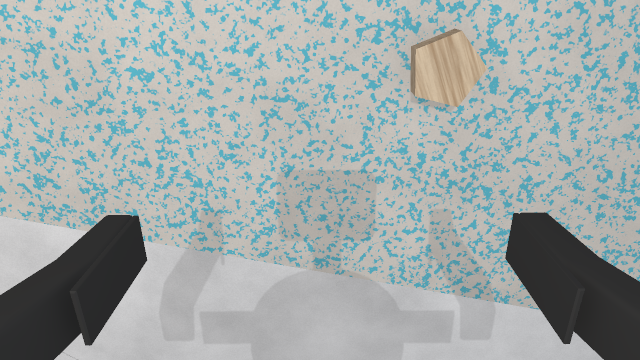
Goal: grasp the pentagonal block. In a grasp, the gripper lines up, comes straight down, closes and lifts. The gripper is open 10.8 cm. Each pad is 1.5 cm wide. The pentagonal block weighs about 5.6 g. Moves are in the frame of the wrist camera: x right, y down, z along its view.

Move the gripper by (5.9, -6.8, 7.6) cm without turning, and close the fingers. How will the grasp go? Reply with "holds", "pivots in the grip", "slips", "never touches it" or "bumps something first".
holds

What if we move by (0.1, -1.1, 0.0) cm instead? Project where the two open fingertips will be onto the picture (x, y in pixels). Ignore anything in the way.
(148, 200) and (513, 197)

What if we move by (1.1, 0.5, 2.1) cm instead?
(201, 243) and (515, 241)

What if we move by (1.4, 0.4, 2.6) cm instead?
(211, 238) and (515, 236)

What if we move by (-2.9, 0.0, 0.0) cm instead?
(44, 237) and (408, 235)

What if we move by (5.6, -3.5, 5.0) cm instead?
(327, 136) and (591, 134)
